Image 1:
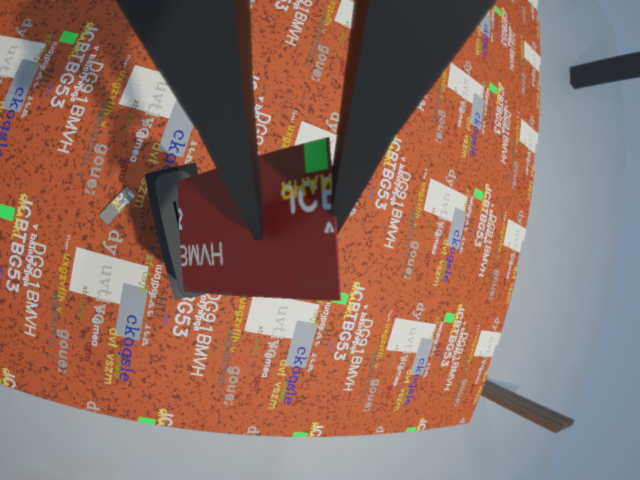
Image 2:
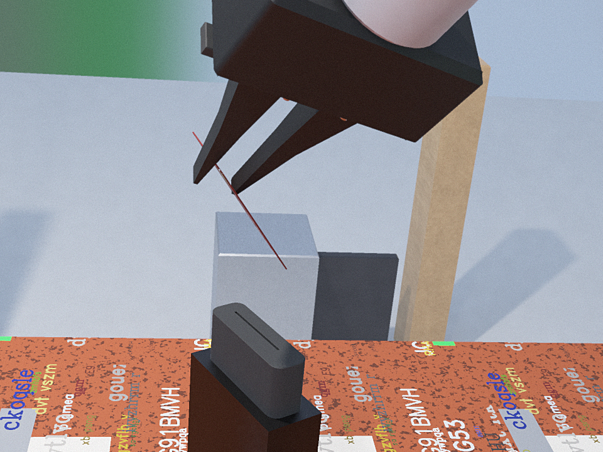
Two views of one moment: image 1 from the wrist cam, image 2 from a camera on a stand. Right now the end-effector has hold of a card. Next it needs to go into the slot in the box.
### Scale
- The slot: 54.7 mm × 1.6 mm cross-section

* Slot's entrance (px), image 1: x=183, y=241
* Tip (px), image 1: x=180, y=236
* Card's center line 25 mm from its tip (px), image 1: x=212, y=232
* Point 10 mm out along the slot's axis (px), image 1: x=183, y=242
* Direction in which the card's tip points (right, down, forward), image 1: [-0.84, 0.06, 0.54]
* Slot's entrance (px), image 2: x=256, y=329
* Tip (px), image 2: x=270, y=246
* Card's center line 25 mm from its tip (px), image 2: x=253, y=220
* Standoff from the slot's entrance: 66.2 mm
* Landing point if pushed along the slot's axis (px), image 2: x=263, y=335
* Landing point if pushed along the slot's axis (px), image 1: x=179, y=229
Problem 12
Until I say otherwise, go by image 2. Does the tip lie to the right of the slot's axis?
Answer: Yes
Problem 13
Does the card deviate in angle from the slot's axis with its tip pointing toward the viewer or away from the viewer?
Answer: Away
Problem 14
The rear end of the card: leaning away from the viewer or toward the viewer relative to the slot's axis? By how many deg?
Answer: Toward, 21°
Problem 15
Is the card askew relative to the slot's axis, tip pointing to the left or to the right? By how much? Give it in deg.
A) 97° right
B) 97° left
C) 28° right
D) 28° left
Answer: C
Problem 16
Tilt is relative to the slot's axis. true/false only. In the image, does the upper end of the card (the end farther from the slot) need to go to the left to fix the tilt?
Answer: false
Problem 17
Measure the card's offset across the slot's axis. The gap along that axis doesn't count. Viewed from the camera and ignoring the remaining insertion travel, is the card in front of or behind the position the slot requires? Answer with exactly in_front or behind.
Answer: in_front
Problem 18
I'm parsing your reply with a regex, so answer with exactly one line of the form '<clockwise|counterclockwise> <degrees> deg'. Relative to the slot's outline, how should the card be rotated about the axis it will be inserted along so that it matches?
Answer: counterclockwise 12 deg
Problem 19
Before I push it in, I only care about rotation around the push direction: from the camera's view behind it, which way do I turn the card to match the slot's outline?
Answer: Counterclockwise
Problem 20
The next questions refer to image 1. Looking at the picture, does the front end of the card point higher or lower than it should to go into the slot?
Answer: lower
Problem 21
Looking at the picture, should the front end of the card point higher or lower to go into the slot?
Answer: higher
